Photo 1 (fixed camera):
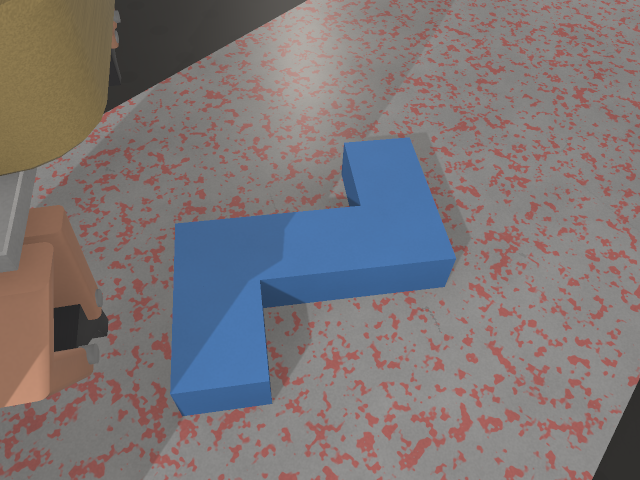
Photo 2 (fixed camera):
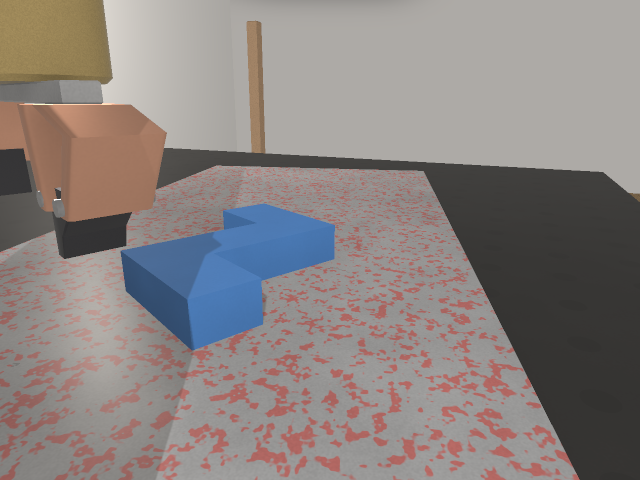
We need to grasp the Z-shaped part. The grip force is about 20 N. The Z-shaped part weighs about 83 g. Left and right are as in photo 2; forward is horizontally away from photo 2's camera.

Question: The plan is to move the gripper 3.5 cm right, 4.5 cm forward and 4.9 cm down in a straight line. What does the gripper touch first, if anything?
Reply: The Z-shaped part
